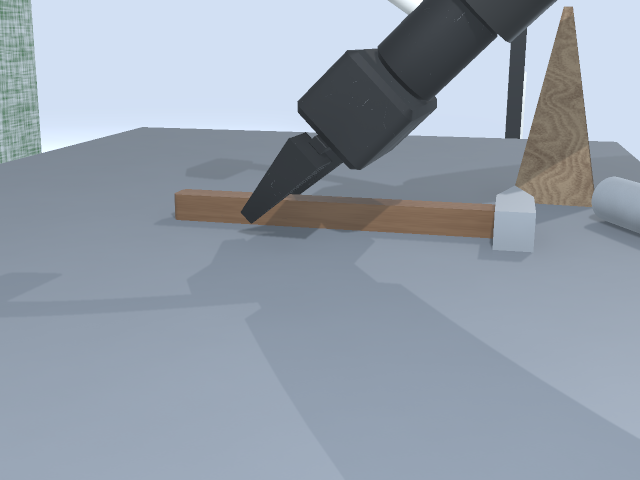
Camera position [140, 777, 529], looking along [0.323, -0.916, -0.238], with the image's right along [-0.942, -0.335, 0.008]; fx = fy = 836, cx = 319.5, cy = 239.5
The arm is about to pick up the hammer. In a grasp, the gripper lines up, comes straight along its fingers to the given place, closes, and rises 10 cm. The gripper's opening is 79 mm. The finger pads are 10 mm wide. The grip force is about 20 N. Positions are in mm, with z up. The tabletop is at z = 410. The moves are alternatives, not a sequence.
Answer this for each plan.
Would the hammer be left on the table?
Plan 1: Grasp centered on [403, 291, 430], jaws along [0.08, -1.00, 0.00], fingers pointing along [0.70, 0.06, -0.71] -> Yes.
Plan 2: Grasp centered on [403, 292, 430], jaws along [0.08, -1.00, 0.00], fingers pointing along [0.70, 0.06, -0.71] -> Yes.
